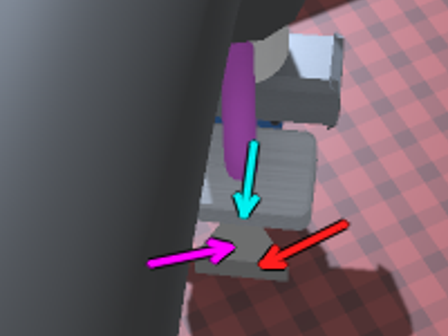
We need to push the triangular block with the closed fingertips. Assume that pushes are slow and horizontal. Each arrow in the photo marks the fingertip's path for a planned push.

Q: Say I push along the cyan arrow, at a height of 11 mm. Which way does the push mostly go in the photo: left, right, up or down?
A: down

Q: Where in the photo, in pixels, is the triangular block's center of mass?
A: [241, 247]

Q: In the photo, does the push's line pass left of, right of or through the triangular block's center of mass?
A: Through it

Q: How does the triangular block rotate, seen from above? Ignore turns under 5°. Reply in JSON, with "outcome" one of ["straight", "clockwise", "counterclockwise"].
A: {"outcome": "straight"}
